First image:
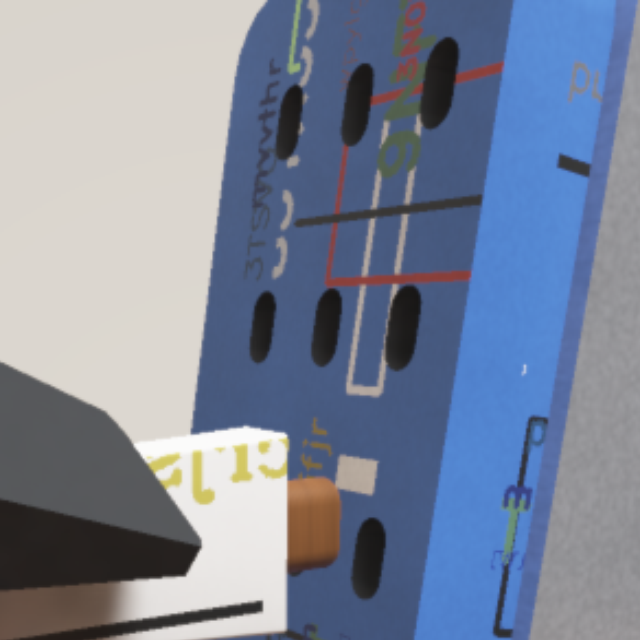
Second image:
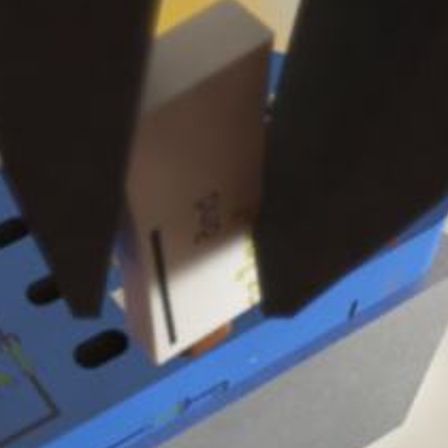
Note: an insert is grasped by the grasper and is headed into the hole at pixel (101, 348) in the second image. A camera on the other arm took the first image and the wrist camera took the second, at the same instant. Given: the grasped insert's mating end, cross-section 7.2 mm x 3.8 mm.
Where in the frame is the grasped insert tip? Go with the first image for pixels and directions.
(326, 522)
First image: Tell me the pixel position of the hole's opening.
(368, 558)
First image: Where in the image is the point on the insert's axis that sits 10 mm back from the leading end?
(218, 535)
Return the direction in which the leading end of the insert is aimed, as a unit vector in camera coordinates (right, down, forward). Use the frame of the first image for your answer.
[0.83, -0.13, 0.53]
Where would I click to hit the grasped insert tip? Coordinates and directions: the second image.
(200, 335)
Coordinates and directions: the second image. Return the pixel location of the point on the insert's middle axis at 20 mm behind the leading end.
(190, 236)
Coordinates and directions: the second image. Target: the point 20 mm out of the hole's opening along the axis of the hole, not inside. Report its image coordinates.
(99, 251)
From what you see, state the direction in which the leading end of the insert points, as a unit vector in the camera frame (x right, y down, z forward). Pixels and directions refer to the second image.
[0.20, 0.51, 0.83]
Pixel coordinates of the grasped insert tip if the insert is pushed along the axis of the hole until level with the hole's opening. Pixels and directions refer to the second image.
(192, 407)
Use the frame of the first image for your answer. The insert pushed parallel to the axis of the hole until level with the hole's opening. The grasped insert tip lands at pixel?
(473, 534)
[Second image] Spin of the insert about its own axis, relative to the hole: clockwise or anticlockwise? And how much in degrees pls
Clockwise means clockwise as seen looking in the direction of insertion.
Clockwise, 1°
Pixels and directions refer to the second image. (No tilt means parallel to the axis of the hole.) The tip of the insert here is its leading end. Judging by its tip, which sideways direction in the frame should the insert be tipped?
Left
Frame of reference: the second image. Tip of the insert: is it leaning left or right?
Right.
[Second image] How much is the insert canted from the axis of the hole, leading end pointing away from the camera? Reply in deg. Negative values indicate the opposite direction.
7
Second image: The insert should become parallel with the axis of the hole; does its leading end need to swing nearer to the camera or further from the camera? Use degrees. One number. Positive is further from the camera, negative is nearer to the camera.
-7
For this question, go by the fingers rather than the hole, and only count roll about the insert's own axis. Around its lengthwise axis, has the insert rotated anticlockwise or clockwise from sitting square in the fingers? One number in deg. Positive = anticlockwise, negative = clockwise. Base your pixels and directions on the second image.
30
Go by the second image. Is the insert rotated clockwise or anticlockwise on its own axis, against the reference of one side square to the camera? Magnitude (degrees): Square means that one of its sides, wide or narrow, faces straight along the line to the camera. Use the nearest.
Anticlockwise, 30°
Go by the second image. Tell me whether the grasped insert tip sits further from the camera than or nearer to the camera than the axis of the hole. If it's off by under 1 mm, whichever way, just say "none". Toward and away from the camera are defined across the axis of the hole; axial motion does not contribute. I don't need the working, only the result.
Nearer
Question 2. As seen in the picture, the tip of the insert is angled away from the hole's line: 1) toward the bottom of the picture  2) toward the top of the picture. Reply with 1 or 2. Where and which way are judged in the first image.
2
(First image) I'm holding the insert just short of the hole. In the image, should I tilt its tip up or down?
Down
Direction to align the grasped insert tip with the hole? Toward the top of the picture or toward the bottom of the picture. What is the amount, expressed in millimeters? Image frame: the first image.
Down, 3 mm
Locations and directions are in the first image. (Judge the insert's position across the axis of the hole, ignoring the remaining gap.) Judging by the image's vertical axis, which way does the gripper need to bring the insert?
Down
